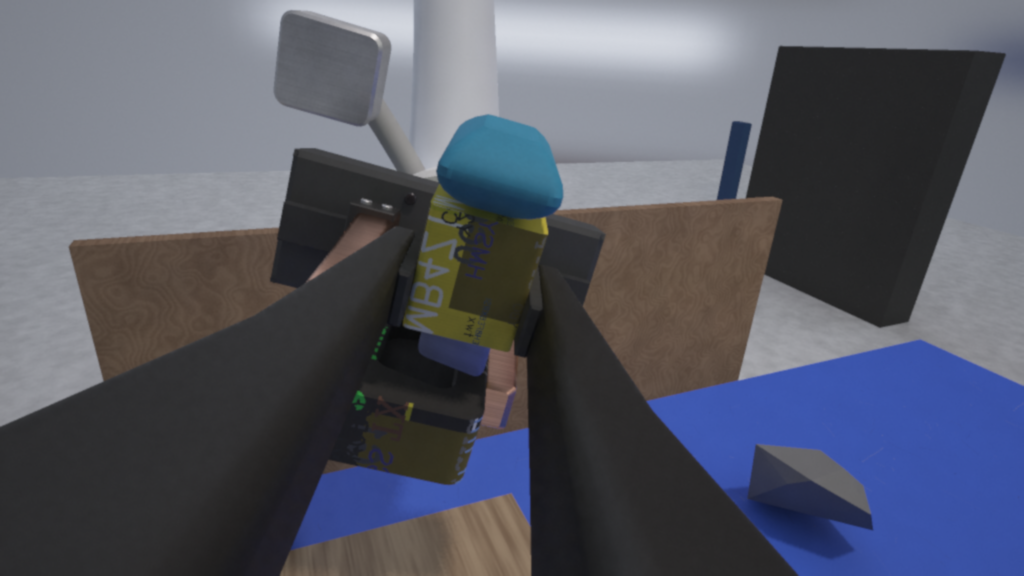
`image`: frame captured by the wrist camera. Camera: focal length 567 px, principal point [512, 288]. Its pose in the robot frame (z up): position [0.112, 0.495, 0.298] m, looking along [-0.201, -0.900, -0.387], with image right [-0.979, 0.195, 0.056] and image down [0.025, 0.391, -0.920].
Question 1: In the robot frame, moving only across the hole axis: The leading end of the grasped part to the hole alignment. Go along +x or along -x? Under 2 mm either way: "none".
+x
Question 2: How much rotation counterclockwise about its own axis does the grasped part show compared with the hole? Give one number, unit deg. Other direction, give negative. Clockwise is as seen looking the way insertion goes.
0
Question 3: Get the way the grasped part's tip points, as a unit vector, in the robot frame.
[0.21, -0.06, -0.98]
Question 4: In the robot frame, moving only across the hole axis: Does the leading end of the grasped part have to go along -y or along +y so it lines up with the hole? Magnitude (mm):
2 mm -y
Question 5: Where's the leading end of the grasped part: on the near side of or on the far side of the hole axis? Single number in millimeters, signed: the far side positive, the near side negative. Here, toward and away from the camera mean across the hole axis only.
-1
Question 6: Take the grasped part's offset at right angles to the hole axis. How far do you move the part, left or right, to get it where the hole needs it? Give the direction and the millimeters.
6 mm left
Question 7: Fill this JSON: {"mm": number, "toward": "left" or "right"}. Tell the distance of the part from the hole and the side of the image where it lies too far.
{"mm": 6, "toward": "right"}
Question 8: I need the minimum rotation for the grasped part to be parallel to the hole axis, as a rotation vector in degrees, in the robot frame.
[0, 0, 0]
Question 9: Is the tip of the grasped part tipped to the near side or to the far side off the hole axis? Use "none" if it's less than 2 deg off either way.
none
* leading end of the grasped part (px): [454, 338]
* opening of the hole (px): [422, 343]
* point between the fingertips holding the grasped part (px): [472, 268]
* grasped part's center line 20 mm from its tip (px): [478, 249]
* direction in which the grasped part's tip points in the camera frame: [-0.27, 0.88, 0.39]
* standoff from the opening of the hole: 4 mm
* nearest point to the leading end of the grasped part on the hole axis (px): [426, 328]
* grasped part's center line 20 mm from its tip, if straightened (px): [478, 249]
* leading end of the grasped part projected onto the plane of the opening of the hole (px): [449, 353]
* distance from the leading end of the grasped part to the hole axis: 6 mm
